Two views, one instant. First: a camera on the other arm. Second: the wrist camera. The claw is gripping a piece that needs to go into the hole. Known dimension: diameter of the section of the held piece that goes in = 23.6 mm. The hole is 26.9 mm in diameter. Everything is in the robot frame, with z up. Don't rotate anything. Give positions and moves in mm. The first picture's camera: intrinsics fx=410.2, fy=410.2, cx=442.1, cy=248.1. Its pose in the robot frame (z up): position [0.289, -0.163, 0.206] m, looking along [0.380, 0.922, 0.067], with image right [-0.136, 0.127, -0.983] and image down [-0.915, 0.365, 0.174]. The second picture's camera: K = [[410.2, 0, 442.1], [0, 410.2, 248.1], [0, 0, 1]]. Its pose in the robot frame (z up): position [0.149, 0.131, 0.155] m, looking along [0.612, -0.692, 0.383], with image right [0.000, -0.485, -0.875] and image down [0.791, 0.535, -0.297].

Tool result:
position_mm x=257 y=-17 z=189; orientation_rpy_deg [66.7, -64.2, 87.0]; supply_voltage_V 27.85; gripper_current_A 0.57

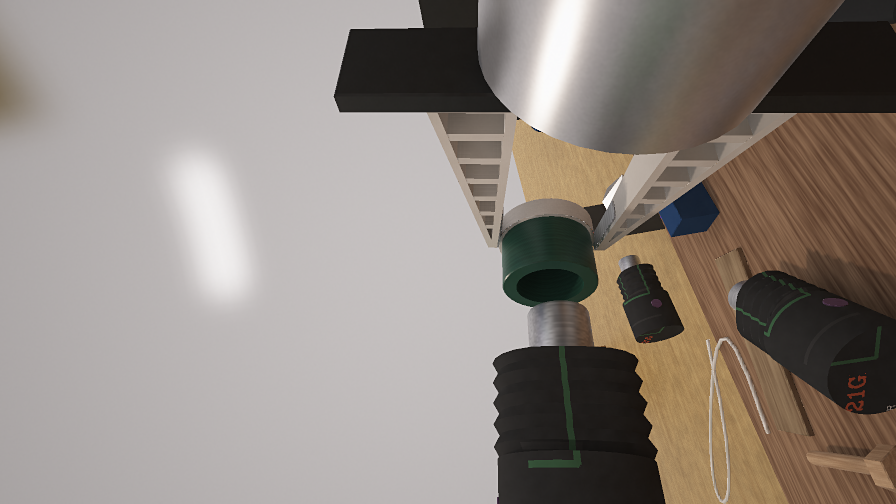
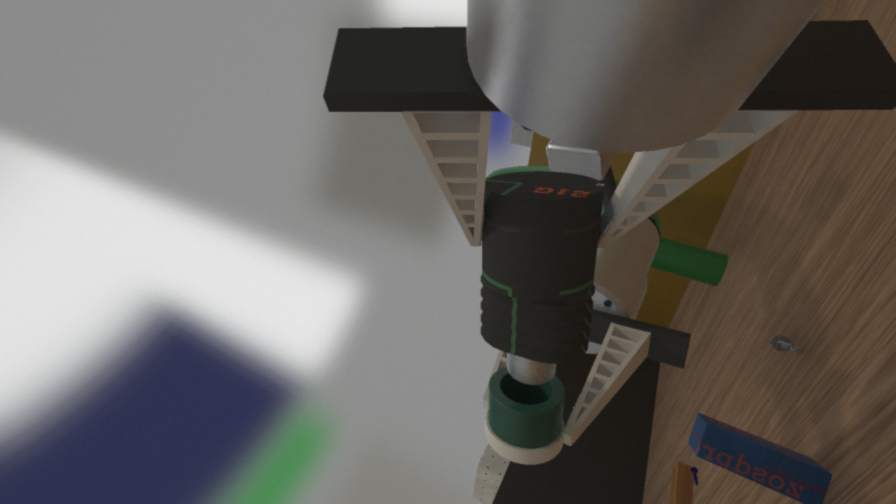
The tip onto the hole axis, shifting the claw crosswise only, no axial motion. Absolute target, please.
x=258 y=-18 z=191
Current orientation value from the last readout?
[66.7, -64.2, 87.0]
